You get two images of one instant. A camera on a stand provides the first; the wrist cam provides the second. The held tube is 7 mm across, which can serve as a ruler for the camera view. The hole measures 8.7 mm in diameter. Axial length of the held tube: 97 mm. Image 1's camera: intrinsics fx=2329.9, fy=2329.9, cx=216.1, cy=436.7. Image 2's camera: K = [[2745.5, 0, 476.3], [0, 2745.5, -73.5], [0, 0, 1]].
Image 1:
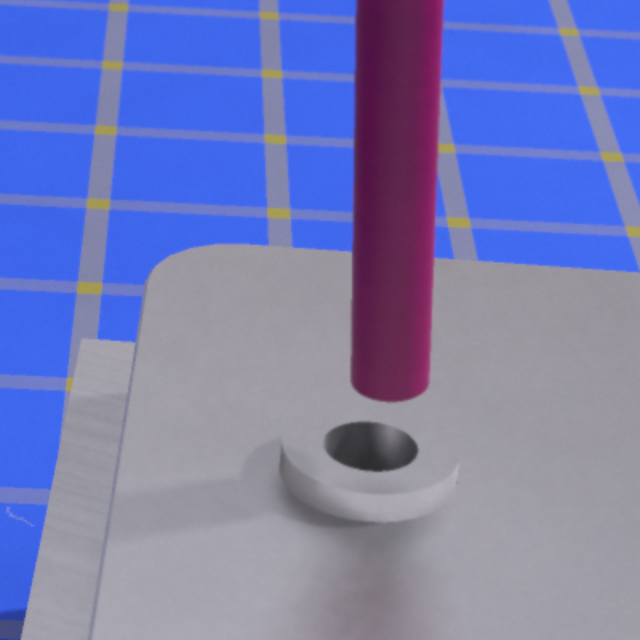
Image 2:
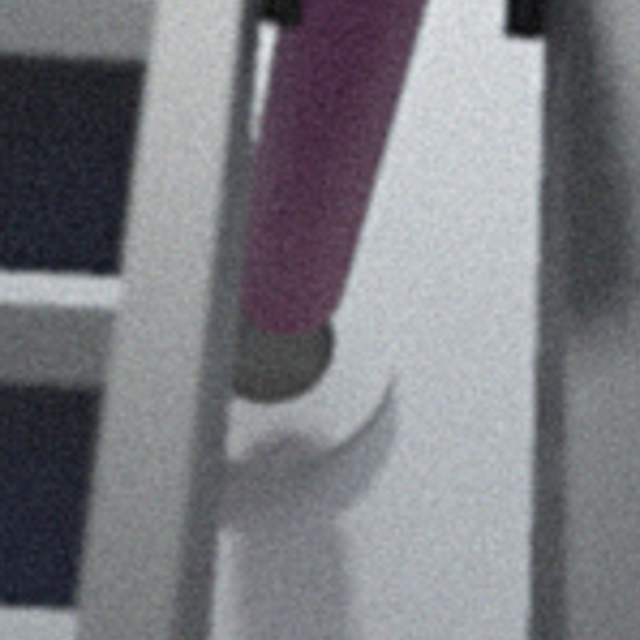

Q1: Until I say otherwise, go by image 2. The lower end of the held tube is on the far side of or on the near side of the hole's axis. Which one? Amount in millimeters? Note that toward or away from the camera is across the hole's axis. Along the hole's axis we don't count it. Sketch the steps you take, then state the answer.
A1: Image 2: lower end at (289, 280), hole at (267, 340)
Image 1: lower end at (390, 380), hole at (370, 446)
Let g be the gap along the axis, d the offset away from image 2's camera, and s the offset to the right in image 2
s ≈ 1.0 mm
In image 2 it looks 3.7 mm out along the axis: 0.39 g + 0.92 d - 0.01 s = 3.7
In image 1 it looks 6.0 mm out along the axis: 0.86 g + 0.17 d - 0.49 s = 6.0
Solving: g = 7.4 mm, d = 0.9 mm
Answer: far side, 0.9 mm
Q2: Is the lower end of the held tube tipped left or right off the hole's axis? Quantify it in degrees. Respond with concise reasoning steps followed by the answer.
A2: Lower end at (289, 280)
30 mm back along its center line: (333, 89)
If it were straight, that would be at (310, 39)
The difference has a component of 27.2 px right
At about 19.52 px/mm, that's 27.2 / 19.52 = 1.4 mm
Its tail end leans asin(1.4 / 30) = 3° that way, so its lower end points left
Answer: left, 3 deg
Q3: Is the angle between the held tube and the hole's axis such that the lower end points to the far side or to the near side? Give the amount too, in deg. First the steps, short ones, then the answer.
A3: If it were straight, the held tube would be seen about 24° from end-on
It's seen about 19° from end-on
Its tail end leans 24 - 19 = 5° to the near side, so its lower end points to the far side
Answer: far side, 5 deg
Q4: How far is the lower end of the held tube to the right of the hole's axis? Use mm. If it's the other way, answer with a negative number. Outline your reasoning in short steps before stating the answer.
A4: Lower end at (289, 280), hole at (267, 340)
Gap along the axis ≈ 7.5 mm
Pushed straight in, it lands at (285, 329)
Its miss has a component of 16.6 px right
Scale that way ≈ 15.9 px/mm
Offset = 16.6 / 15.9 = 1.0 mm
Answer: 1.0
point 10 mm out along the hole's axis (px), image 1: (380, 350)
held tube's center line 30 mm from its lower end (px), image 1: (397, 74)
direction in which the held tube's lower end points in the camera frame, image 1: [0.02, 0.82, 0.57]
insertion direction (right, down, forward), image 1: [-0.06, 0.85, 0.52]
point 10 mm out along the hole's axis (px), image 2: (272, 274)
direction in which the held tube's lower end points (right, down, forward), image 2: [-0.14, 0.44, 0.89]
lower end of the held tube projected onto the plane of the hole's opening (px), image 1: (382, 451)
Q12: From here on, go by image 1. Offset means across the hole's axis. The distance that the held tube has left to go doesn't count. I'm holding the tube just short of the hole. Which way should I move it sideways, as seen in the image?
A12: Left.
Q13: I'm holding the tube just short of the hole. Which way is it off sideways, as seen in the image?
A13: Right.
